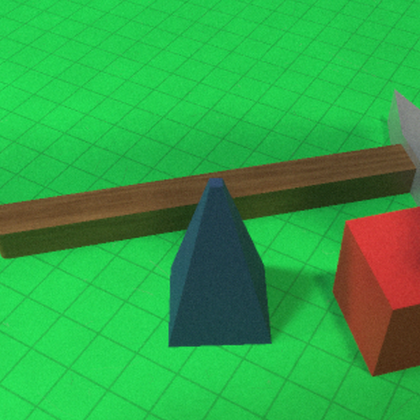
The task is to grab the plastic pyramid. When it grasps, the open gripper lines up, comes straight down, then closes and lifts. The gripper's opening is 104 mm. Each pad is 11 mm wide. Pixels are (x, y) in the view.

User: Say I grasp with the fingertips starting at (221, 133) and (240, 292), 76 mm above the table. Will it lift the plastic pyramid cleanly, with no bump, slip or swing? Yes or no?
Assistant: Yes
